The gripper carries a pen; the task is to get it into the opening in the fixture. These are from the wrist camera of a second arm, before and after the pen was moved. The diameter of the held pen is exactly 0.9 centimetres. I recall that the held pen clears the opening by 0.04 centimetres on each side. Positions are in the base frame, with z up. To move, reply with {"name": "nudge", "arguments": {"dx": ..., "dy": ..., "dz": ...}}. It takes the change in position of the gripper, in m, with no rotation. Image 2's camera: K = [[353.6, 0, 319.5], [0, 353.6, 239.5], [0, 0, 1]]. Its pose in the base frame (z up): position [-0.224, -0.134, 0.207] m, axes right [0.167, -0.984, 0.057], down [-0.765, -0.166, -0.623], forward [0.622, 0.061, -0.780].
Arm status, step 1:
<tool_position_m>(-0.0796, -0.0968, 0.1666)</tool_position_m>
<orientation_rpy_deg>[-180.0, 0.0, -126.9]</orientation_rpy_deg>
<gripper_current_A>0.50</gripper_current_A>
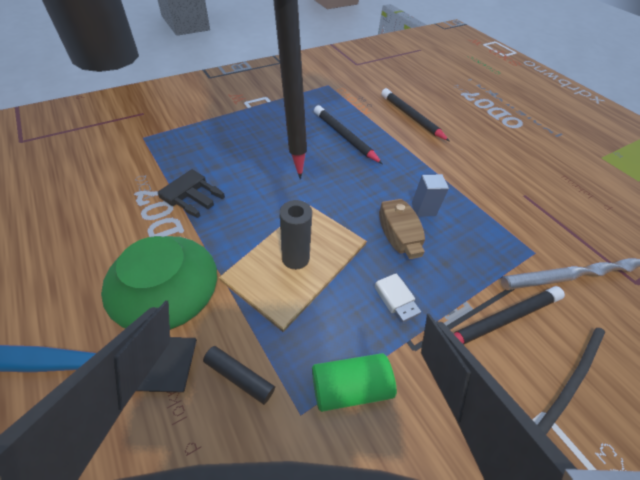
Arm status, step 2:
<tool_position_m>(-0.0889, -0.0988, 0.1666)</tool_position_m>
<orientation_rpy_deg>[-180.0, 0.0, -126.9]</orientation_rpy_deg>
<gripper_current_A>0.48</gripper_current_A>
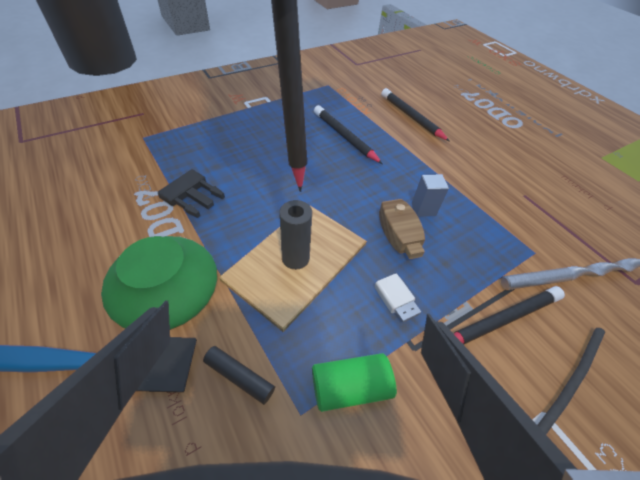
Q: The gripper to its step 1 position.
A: {"name": "nudge", "arguments": {"dx": 0.0093, "dy": 0.0020, "dz": 0.0000}}
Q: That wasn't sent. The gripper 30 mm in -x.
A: {"name": "nudge", "arguments": {"dx": -0.0300, "dy": 0.0000, "dz": 0.0000}}
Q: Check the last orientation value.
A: [-180.0, 0.0, -126.9]
